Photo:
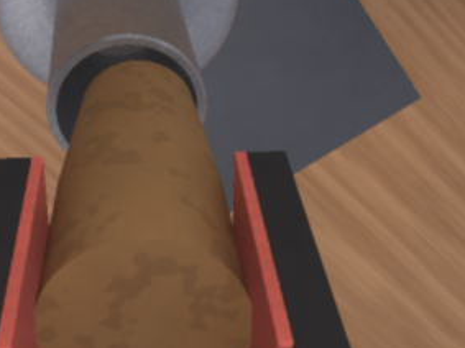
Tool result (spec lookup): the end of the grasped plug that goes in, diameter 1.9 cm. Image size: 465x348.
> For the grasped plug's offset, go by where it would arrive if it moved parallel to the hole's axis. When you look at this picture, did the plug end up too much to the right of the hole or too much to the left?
right
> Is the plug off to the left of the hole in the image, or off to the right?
It's off to the right.
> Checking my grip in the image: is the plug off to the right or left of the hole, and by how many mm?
Right, 1.4 mm
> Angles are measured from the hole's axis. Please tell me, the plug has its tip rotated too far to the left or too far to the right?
Too far to the right.
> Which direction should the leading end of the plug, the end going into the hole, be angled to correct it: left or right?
left
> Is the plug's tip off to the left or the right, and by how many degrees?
The right, 3°
